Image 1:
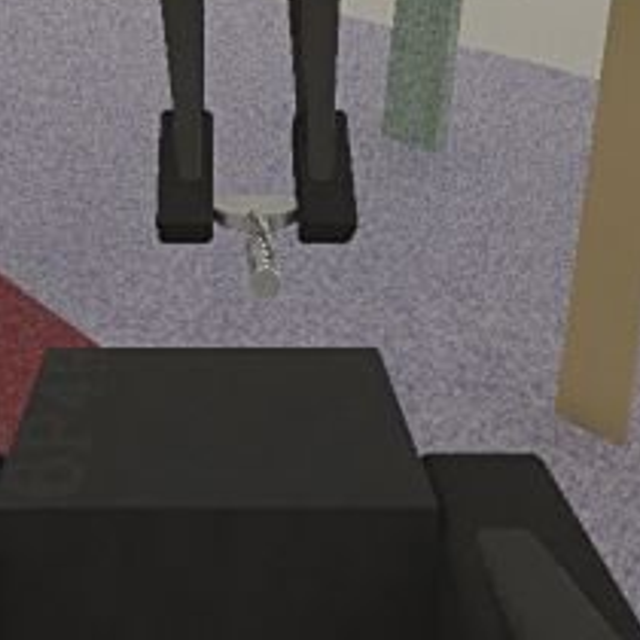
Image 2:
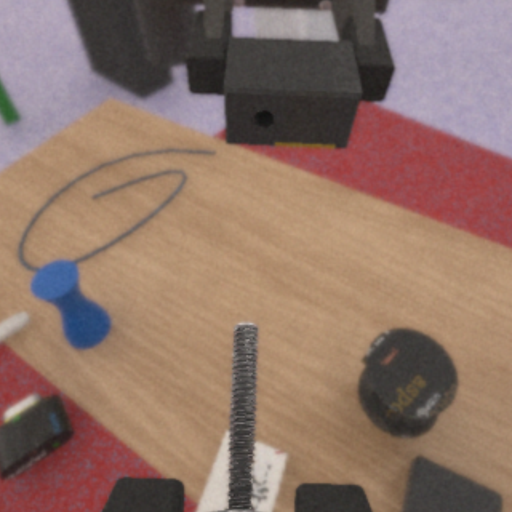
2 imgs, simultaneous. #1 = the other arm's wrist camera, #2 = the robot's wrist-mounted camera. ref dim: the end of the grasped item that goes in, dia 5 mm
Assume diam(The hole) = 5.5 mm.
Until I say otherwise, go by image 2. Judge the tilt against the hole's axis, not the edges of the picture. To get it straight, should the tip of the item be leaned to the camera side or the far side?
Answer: Lean it 2.3° to the far side.
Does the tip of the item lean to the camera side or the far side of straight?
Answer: It leans to the camera side, by 2.3°.
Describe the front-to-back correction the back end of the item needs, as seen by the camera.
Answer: Leaning toward the camera
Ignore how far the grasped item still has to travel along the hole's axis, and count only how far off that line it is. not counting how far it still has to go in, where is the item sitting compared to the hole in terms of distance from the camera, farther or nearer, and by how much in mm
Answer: farther, 8 mm
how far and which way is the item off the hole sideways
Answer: 2 mm left
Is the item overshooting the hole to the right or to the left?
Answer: left
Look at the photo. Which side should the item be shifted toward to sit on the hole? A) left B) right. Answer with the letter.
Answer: B
